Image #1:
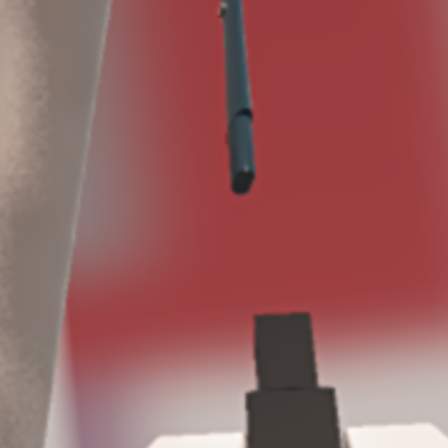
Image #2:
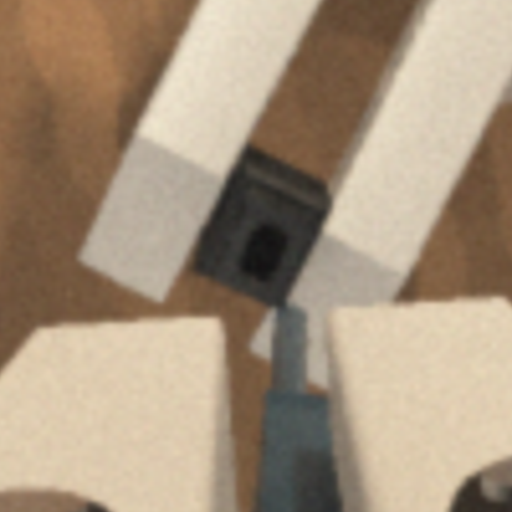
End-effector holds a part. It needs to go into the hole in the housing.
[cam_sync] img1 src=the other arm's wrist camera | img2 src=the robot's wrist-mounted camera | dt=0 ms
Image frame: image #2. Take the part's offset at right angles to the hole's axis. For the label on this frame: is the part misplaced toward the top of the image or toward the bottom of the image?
Bottom
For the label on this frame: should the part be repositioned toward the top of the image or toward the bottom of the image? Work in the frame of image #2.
Top
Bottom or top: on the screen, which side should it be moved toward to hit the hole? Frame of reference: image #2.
top
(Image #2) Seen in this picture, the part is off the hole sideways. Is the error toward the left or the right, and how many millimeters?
Toward the right, 1.7 mm
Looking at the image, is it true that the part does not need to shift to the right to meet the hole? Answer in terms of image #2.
Yes
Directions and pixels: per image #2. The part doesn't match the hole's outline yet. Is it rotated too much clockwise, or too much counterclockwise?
It's rotated too much counterclockwise.
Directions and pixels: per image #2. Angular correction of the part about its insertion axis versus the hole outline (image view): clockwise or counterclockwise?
clockwise
